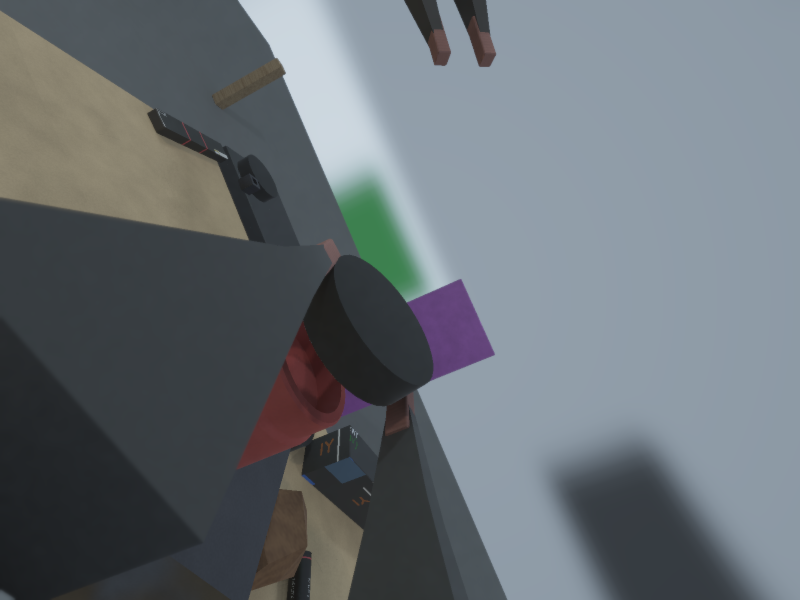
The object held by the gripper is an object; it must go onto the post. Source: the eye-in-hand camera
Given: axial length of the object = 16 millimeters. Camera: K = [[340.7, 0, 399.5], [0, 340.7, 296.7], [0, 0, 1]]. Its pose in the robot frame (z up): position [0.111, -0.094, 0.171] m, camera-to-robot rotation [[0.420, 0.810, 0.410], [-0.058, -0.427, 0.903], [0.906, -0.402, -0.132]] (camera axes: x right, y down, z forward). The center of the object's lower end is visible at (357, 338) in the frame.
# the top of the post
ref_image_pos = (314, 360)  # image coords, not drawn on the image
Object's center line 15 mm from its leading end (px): (386, 317)
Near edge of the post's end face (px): (285, 374)
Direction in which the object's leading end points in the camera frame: [-0.78, 0.55, 0.31]
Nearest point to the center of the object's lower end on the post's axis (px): (360, 341)
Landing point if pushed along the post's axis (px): (310, 358)

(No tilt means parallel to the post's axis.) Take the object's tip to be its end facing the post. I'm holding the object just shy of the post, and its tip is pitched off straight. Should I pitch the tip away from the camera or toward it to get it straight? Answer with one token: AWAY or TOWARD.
TOWARD

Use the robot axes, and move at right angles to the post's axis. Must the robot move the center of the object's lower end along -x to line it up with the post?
No

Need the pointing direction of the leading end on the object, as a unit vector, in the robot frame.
[0.25, 0.09, -0.97]

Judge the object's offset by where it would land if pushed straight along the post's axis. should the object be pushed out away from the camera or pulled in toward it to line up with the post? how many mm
pushed out away from the camera, 2.5 mm

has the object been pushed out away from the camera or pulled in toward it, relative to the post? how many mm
pulled in toward the camera, 2.5 mm

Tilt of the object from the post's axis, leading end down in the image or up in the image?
Down

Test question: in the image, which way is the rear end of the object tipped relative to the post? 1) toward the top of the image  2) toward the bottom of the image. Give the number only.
1

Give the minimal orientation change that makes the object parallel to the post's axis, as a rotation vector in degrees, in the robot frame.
[-5, 14, 0]
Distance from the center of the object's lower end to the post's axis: 3.1 mm
